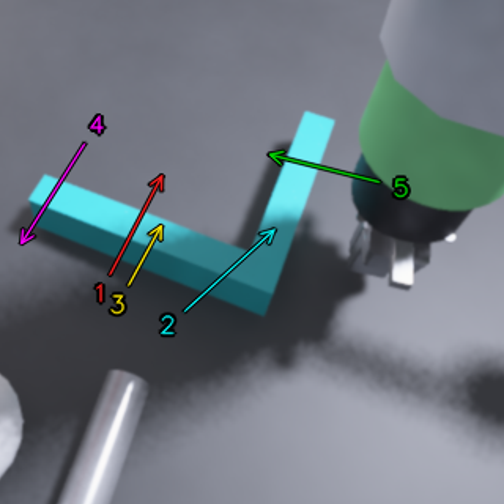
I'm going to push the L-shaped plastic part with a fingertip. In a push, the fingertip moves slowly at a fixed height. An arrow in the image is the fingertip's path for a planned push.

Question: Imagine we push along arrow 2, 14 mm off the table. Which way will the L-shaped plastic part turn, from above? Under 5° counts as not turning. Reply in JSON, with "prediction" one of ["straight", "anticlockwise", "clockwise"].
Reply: {"prediction": "anticlockwise"}
